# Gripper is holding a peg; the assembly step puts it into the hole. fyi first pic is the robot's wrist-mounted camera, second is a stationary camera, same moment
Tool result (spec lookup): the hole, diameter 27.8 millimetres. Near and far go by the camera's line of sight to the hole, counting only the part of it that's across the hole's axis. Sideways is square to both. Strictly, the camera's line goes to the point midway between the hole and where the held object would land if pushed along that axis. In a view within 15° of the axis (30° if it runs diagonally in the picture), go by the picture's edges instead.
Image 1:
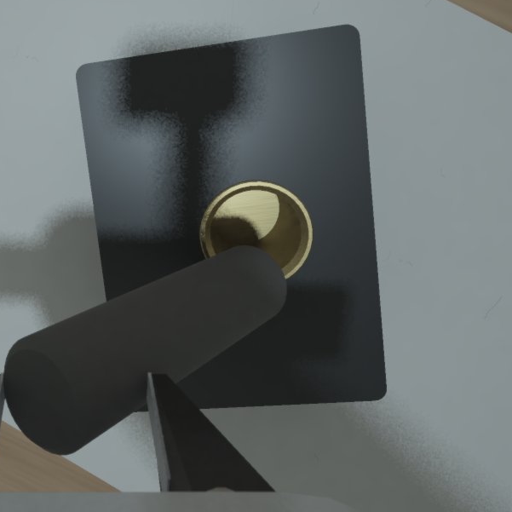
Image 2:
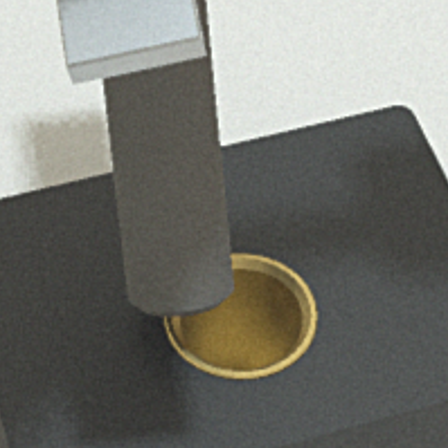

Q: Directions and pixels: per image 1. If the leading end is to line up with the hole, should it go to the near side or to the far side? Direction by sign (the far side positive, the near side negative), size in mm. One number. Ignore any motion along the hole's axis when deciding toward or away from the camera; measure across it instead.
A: -11.2
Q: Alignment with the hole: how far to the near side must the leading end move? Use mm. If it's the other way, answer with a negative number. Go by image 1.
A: 11.2
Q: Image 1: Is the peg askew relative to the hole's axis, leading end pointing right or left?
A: right
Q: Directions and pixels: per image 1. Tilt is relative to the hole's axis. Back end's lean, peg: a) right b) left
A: b
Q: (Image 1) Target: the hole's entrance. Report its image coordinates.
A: (255, 235)
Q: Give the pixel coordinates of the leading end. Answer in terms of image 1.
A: (251, 282)
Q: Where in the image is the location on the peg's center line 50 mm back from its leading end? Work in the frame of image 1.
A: (161, 331)
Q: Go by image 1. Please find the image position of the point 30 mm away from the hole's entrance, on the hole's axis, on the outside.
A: (270, 261)
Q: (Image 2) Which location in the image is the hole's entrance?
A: (241, 313)
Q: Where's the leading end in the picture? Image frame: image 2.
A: (182, 299)
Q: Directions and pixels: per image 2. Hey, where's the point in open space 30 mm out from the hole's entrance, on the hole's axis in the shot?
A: (243, 231)
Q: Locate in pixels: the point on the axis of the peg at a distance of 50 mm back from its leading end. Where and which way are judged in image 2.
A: (158, 83)
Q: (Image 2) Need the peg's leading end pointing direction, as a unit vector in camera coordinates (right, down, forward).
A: [0.08, 0.94, 0.33]
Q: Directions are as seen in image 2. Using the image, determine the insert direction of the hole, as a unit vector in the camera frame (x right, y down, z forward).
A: [-0.03, 0.64, 0.77]
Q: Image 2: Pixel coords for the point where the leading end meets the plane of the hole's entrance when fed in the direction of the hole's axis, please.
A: (182, 316)
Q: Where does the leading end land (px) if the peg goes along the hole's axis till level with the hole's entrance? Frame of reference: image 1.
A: (249, 275)
